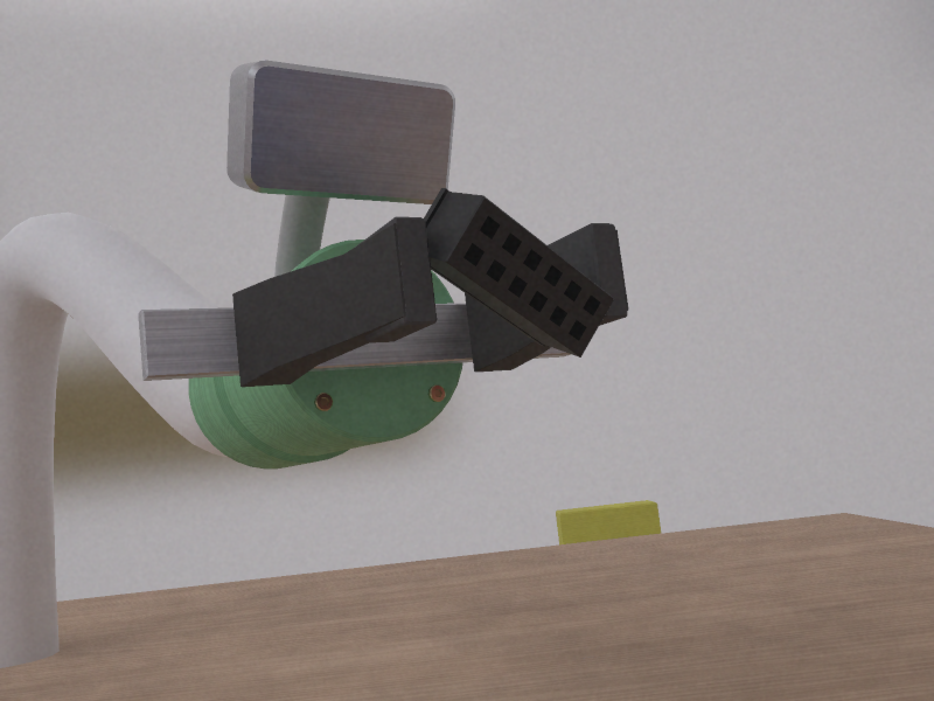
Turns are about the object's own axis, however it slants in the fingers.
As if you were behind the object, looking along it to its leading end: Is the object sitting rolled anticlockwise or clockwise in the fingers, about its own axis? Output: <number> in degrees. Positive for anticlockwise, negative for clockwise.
31
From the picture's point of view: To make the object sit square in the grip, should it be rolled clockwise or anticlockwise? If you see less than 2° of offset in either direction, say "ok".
anticlockwise
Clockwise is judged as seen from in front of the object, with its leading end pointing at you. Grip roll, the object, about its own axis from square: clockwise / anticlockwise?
clockwise
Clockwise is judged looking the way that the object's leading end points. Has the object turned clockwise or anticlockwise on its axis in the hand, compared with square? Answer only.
anticlockwise
